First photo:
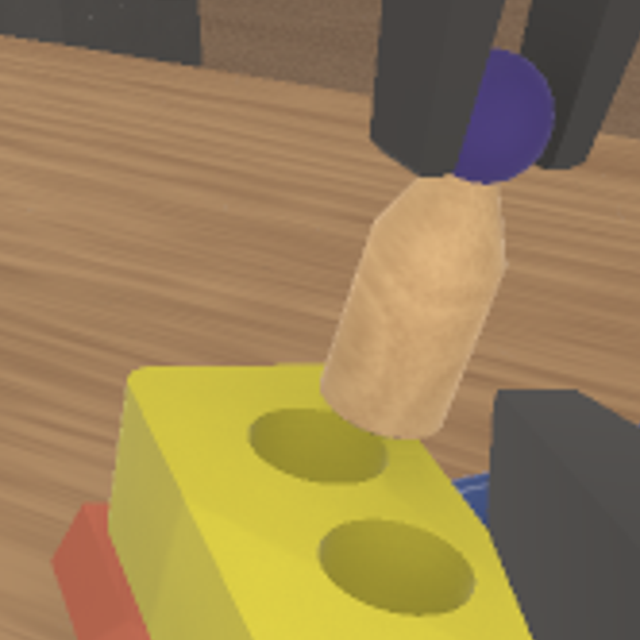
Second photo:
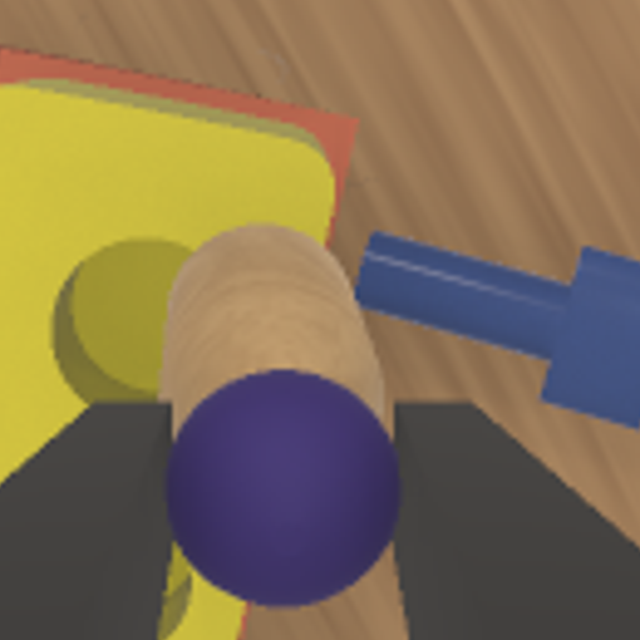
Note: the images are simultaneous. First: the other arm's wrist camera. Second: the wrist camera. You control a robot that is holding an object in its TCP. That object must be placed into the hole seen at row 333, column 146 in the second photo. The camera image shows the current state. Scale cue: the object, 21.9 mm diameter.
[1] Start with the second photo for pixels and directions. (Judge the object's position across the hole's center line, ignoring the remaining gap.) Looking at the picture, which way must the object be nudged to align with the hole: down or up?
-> Down
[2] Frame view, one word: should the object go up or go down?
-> down
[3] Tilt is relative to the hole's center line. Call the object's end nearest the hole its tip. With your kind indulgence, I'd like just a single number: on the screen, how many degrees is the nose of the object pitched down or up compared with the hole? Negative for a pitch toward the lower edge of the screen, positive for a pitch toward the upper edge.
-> +5°
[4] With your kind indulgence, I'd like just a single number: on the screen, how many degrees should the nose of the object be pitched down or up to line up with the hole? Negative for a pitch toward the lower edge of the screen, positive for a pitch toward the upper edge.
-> -5°
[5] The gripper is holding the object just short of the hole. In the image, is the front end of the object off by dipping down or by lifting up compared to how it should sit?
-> up
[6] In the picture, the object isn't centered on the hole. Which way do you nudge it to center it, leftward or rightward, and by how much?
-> Leftward, 13.9 mm
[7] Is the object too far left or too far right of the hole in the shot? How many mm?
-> Right, 13.9 mm
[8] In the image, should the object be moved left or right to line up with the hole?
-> Left
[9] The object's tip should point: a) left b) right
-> b
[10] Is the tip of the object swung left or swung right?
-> It's swung left.
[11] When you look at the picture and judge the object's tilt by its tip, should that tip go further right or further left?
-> The tip should go further right.
